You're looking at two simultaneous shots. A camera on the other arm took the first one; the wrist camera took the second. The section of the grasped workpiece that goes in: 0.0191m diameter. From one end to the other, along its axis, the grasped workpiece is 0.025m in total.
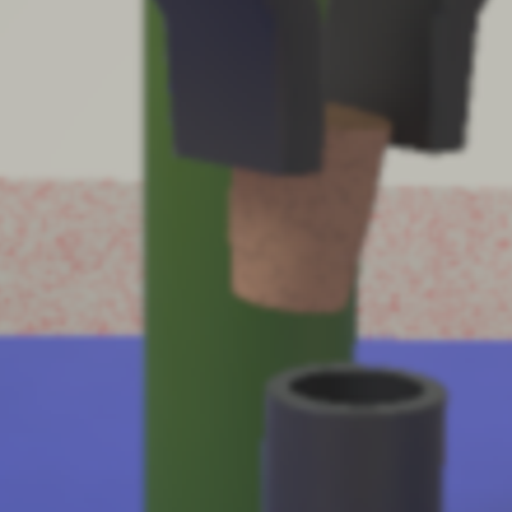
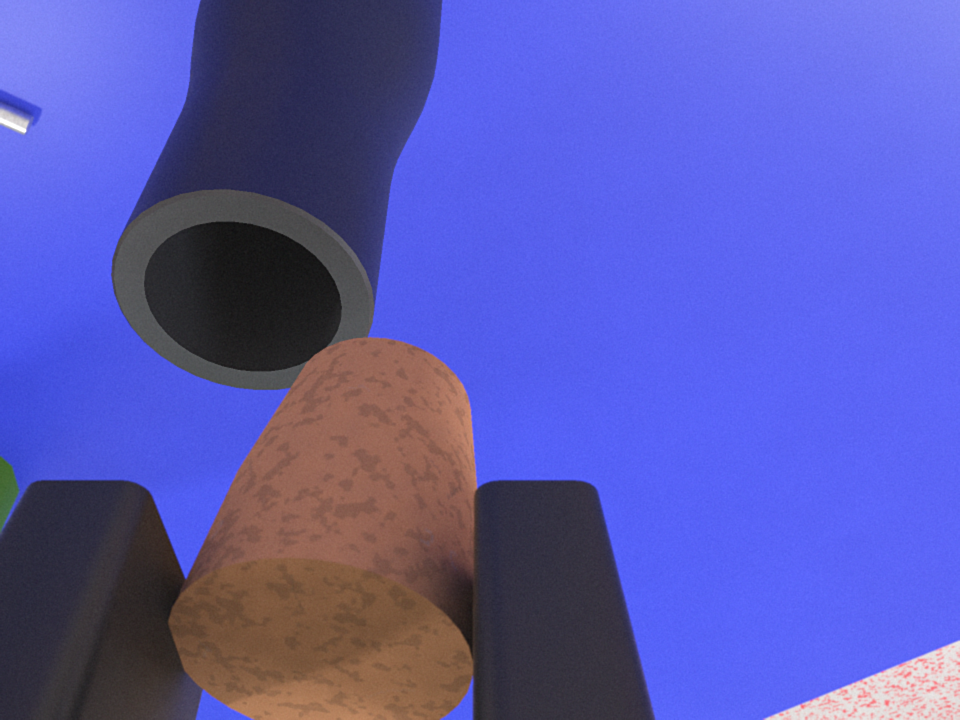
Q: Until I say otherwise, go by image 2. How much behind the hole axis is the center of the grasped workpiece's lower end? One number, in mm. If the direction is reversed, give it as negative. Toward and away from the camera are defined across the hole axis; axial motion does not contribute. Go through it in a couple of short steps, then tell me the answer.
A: Image 2: leading end at (382, 408), hole at (244, 302)
Image 1: leading end at (289, 295), hole at (357, 387)
Let g be the gap along the axis, d the offset away from image 2's camera, and s the offset to the right in image 2
s ≈ 14.5 mm
In image 2 it looks 5.6 mm out along the axis: 0.67 g + 0.74 d - 0.08 s = 5.6
In image 1 it looks 12.1 mm out along the axis: 0.96 g + 0.23 d - 0.14 s = 12.1
Solving: g = 16.0 mm, d = -5.4 mm
So: -5.4
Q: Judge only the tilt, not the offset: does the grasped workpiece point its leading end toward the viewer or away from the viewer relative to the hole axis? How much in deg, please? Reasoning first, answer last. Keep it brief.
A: If it were straight, the grasped workpiece would be seen about 47° from end-on
It's seen about 42° from end-on
Its tail end leans 47 - 42 = 5° toward the viewer, so its leading end points away from the viewer
So: Away, 5°
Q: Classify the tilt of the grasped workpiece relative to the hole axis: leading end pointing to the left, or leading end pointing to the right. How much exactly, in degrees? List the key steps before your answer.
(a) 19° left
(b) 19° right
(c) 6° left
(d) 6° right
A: Leading end at (382, 408)
20 mm back along its center line: (336, 594)
If it were straight, that would be at (360, 610)
The difference has a component of 28.1 px to the left
At about 14.03 px/mm, that's 28.1 / 14.03 = 2.0 mm
Its tail end leans asin(2.0 / 20) = 6° that way, so its leading end points to the right
So: d
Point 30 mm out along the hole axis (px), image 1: (362, 180)
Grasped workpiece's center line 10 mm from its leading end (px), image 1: (299, 224)
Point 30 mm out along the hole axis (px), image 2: (171, 549)
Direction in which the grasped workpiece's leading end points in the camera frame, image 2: [0.08, -0.62, 0.78]
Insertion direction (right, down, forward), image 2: [0.00, -0.69, 0.73]
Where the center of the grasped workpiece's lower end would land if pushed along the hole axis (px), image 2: (395, 292)
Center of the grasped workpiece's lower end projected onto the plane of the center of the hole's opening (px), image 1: (287, 409)
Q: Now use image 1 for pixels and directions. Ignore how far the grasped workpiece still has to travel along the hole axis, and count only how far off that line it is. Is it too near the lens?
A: Yes
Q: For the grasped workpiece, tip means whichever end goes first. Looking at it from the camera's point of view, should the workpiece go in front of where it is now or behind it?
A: behind
